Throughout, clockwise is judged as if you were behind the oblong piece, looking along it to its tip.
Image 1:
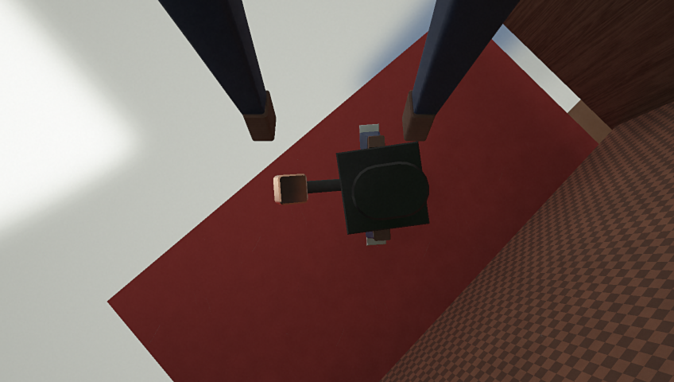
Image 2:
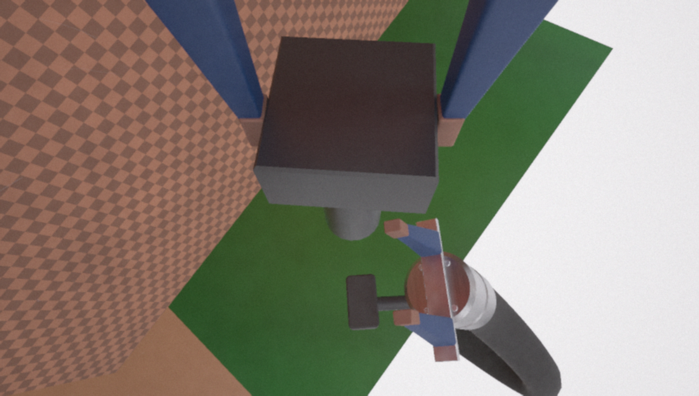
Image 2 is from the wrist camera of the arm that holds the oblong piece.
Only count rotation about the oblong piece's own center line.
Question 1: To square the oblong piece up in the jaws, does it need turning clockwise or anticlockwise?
Anticlockwise
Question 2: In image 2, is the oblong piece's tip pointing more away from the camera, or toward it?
Away
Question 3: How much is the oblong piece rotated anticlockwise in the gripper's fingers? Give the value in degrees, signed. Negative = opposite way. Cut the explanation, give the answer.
-4
